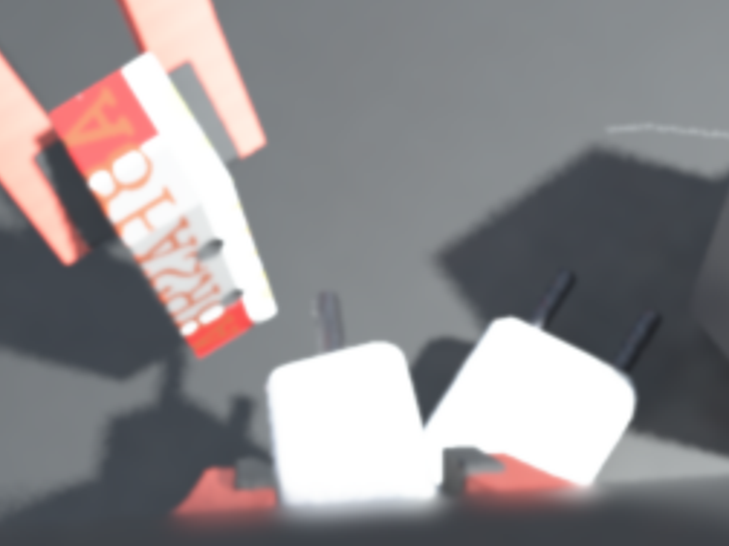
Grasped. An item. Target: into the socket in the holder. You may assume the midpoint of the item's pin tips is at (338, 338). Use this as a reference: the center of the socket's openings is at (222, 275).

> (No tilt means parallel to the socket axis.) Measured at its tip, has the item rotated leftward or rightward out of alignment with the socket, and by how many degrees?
Rightward, 18°

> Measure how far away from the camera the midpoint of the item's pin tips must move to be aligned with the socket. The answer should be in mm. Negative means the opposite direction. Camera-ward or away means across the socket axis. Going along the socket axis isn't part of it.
-11.5
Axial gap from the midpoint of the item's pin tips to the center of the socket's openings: 16.2 mm
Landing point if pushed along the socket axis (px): (292, 264)

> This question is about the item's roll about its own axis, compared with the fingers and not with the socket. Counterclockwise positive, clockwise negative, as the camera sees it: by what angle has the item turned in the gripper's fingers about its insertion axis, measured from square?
15°

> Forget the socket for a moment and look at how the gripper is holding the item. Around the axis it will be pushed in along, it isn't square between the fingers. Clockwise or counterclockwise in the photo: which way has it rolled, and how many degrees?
counterclockwise, 15 degrees
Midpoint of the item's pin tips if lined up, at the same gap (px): (271, 353)

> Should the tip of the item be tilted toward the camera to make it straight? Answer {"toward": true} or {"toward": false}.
{"toward": true}

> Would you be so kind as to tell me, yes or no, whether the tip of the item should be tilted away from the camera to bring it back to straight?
No
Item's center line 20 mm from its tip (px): (351, 426)
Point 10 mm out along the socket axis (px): (252, 323)

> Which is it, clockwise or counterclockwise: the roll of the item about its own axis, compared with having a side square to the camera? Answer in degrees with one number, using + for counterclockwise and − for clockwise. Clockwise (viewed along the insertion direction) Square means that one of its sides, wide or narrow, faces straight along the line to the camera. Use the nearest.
+7
